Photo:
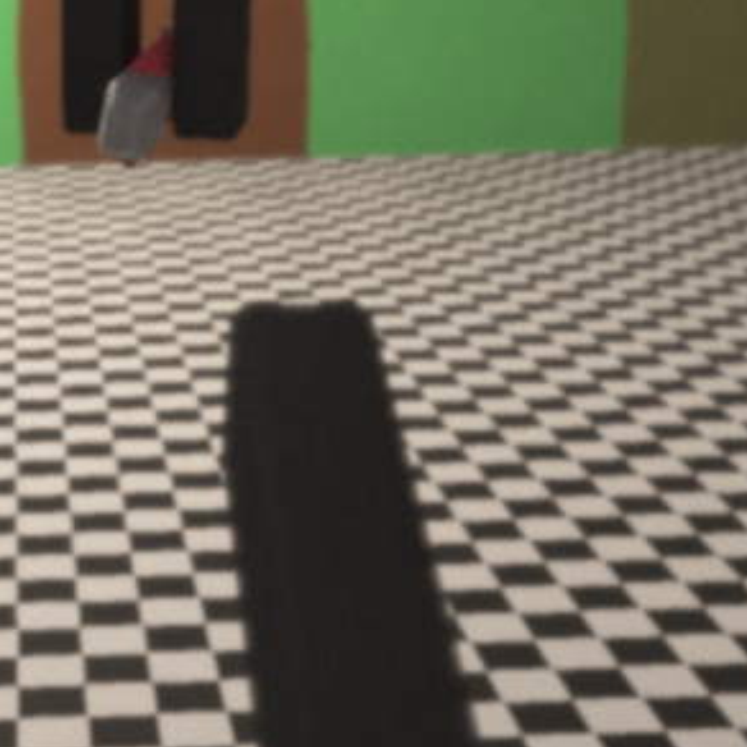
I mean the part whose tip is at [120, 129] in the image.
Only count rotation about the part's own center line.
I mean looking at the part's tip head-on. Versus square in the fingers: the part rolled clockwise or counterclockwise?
Clockwise
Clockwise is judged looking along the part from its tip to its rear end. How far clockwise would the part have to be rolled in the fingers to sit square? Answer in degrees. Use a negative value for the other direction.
-11
